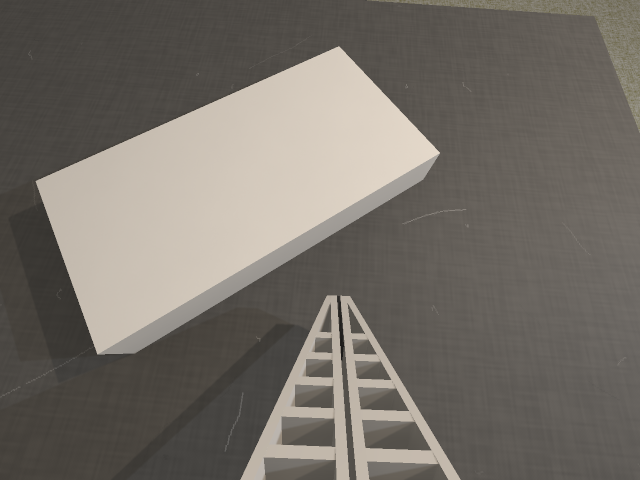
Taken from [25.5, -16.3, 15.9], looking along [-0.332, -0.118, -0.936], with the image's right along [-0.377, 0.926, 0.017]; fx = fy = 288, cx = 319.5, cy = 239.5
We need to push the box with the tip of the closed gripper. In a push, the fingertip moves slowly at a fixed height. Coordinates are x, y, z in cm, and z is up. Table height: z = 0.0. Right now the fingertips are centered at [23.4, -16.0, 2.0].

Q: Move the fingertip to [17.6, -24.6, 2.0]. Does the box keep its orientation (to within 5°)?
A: Yes

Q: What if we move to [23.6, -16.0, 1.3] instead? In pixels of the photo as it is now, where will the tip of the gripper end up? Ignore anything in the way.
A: [335, 313]

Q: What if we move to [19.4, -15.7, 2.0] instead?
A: [370, 237]
